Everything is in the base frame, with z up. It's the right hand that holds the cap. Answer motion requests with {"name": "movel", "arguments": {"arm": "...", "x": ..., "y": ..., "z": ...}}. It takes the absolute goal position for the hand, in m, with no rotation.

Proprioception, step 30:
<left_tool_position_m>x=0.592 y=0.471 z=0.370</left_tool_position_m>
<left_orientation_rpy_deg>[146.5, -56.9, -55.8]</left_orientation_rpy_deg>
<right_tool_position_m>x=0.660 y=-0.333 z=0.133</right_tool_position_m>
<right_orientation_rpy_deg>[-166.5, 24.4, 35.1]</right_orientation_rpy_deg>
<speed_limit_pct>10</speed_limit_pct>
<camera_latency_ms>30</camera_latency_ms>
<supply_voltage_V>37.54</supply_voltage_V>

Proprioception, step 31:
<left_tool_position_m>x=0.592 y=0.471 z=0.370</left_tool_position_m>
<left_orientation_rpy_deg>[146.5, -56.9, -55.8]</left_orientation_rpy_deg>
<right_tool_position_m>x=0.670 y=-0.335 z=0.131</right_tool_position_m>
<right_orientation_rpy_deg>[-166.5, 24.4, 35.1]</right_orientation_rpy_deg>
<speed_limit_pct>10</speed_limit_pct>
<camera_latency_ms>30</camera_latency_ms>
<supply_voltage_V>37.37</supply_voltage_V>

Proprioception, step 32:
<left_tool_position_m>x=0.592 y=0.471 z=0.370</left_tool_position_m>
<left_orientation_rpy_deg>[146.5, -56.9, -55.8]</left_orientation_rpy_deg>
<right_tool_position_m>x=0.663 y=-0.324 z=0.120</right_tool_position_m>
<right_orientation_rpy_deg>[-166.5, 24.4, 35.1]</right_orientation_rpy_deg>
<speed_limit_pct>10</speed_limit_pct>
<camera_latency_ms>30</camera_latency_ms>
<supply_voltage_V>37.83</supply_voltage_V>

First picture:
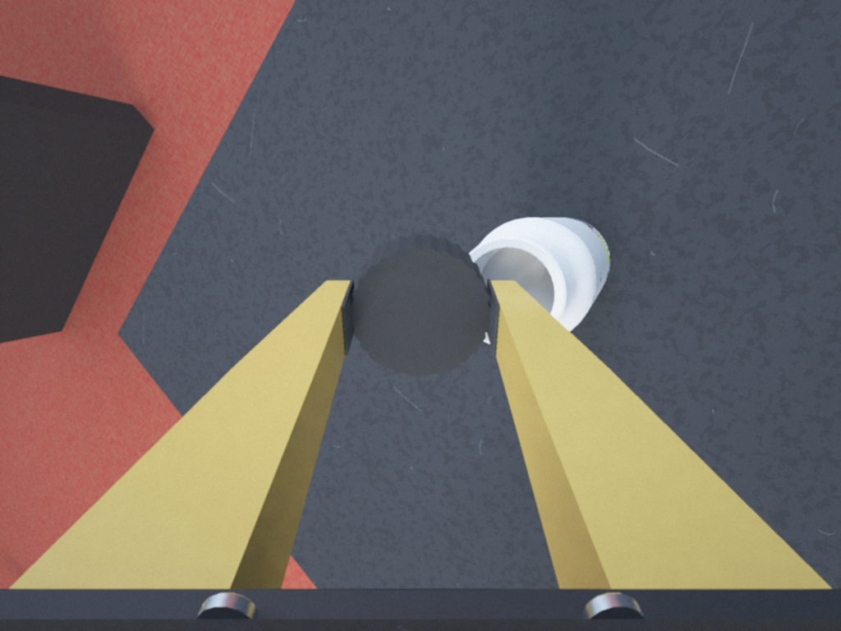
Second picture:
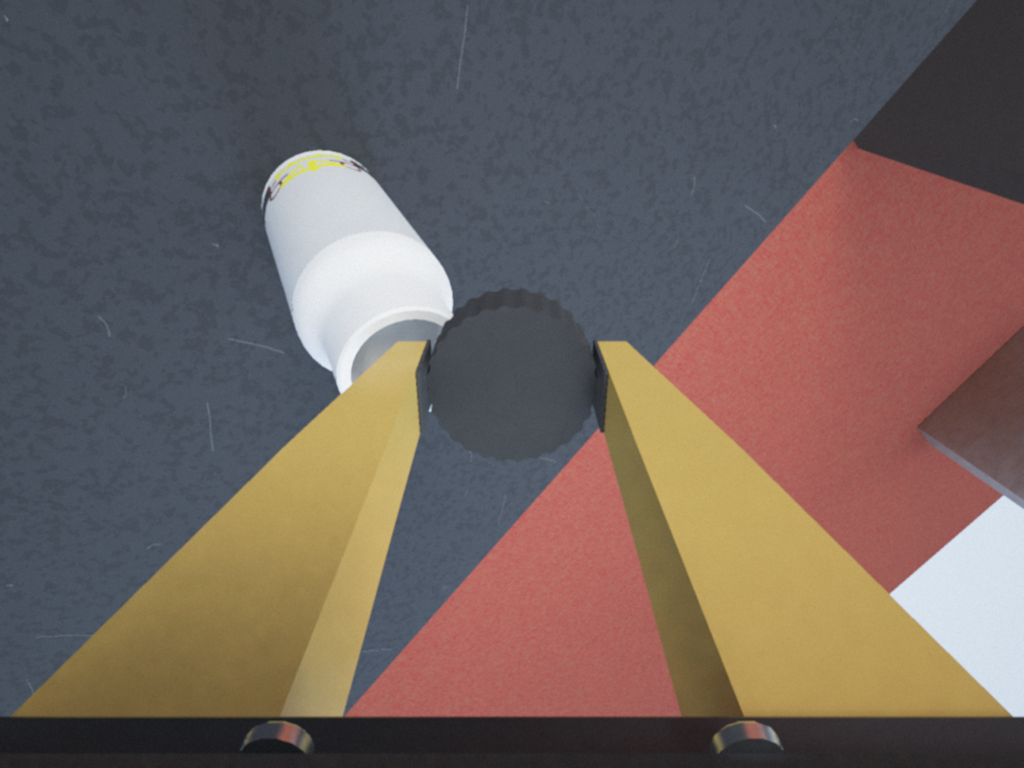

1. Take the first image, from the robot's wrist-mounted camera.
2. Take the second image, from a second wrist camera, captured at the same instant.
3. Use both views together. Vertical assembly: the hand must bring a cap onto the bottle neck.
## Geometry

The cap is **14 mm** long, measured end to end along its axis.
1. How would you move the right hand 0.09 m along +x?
{"name": "movel", "arguments": {"arm": "right", "x": 0.753, "y": -0.324, "z": 0.120}}
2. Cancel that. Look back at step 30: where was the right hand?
x=0.660 y=-0.333 z=0.133
